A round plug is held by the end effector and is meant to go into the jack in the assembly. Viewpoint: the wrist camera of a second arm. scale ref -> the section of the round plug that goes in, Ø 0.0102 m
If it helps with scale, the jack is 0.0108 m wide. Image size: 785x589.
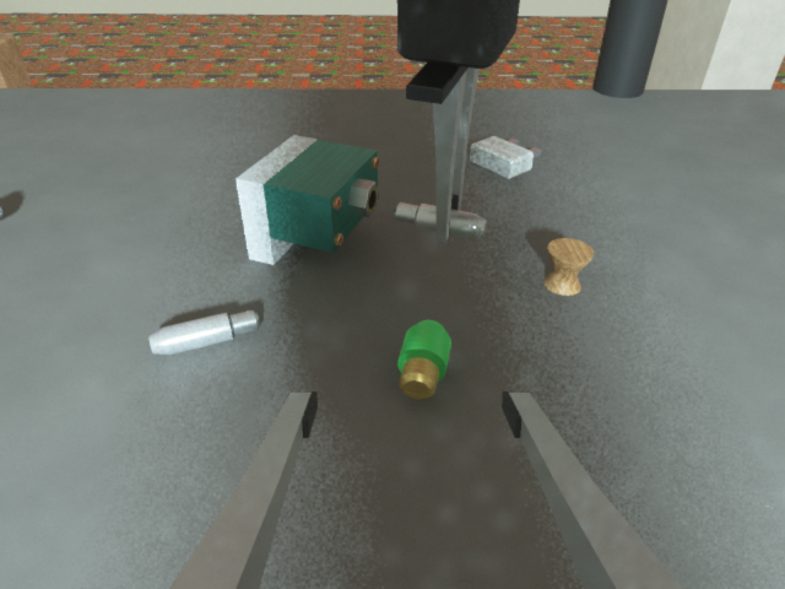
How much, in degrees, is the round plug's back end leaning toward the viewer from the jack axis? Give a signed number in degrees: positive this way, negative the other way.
0.0
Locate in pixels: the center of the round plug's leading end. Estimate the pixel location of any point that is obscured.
(396, 211)
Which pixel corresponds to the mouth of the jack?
(372, 199)
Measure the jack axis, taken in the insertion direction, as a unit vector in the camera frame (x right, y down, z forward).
[-0.93, -0.23, 0.28]
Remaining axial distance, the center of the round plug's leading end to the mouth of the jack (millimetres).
14.6 mm
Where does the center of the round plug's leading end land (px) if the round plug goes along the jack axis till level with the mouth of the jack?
(371, 206)
